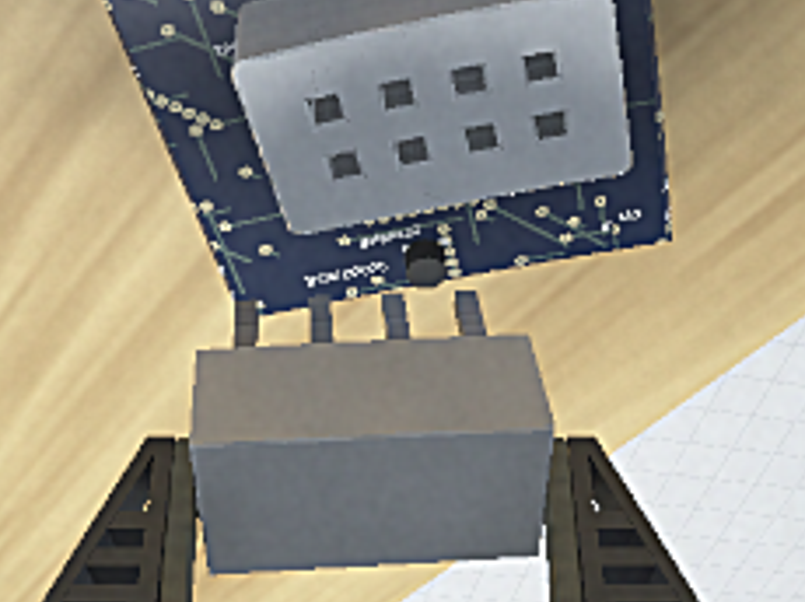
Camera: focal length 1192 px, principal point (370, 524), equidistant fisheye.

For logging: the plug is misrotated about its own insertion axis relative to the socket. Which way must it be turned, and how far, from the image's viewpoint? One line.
counterclockwise 13 degrees

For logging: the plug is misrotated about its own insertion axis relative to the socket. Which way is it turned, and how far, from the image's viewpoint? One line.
clockwise 13 degrees

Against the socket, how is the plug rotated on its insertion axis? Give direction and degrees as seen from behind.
Clockwise 13°

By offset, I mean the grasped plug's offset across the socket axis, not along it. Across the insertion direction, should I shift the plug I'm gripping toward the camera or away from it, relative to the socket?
I should shift it toward the camera.

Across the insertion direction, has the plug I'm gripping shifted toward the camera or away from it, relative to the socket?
It has shifted away from the camera.

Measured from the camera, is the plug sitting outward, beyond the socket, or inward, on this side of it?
Outward

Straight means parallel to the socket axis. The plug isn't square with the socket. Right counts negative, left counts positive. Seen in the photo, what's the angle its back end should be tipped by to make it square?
3°

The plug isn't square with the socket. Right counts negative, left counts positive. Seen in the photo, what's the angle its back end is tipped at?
-3°

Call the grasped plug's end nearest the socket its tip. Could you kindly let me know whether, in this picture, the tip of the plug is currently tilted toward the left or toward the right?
The tip is tilted toward the left.

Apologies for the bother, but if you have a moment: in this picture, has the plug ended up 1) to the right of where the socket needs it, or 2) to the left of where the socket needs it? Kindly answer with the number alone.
2

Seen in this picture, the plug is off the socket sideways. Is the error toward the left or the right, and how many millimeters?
Toward the left, 11.1 mm

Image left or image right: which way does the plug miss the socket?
Image left

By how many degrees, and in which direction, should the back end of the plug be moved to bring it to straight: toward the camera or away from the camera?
9°, away from the camera
